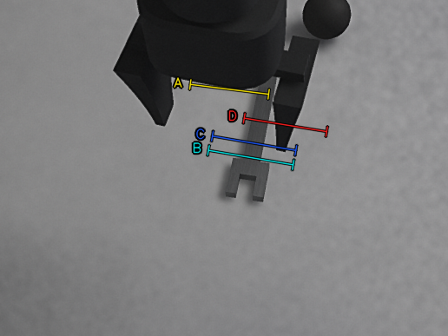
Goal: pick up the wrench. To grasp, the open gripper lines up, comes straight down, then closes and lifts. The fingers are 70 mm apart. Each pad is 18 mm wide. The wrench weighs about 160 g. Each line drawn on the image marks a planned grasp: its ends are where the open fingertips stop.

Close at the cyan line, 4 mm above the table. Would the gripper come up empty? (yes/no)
no
